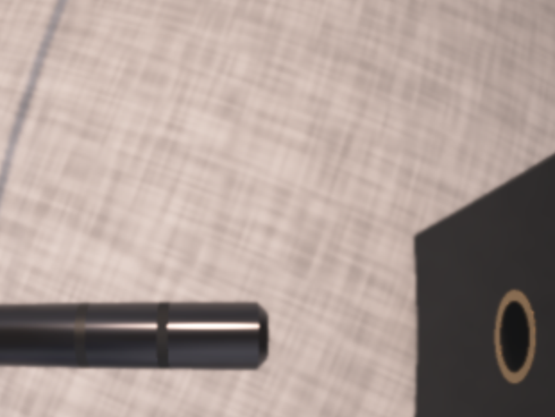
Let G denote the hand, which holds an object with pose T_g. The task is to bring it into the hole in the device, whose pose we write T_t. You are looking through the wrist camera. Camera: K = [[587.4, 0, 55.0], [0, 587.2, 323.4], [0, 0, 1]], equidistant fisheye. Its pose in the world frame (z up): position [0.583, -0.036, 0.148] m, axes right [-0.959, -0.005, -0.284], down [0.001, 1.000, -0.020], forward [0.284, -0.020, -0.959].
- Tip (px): (267, 335)
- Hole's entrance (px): (514, 336)
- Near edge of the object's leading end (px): (269, 335)
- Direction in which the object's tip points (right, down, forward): [0.96, 0.00, -0.28]
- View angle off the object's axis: 86°
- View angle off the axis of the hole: 62°
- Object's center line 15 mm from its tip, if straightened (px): (107, 335)
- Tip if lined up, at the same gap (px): (267, 337)
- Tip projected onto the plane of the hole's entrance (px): (513, 335)
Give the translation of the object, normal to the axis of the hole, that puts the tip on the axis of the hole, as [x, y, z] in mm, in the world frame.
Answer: [0.0, 0.2, 0.1]
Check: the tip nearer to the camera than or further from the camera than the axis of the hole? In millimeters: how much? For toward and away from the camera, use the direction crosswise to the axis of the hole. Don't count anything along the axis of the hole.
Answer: 0 mm
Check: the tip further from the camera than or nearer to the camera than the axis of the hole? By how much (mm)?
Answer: 0 mm
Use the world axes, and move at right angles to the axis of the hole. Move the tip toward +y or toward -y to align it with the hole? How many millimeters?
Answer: 0 mm
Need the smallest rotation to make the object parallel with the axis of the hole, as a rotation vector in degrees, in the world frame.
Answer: [0, 0, 0]
